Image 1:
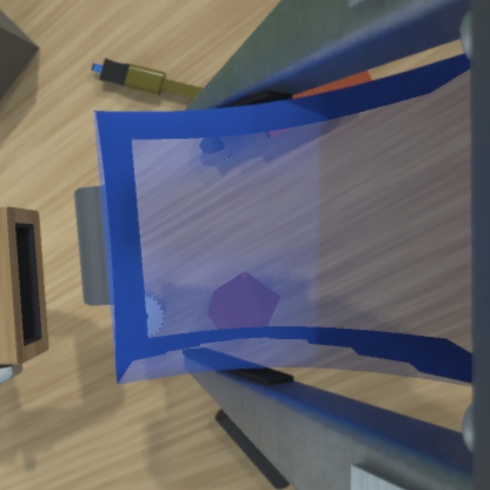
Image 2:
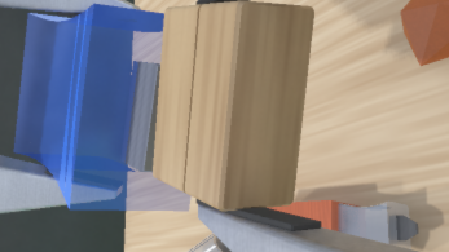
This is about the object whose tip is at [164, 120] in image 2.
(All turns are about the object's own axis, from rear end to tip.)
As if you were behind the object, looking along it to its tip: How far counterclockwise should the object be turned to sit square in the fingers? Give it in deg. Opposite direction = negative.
-3
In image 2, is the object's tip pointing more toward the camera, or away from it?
toward
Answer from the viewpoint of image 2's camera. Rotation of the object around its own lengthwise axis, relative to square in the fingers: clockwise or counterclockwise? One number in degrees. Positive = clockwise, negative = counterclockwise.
+3
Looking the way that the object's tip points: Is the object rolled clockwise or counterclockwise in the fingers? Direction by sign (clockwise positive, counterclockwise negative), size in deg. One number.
-3
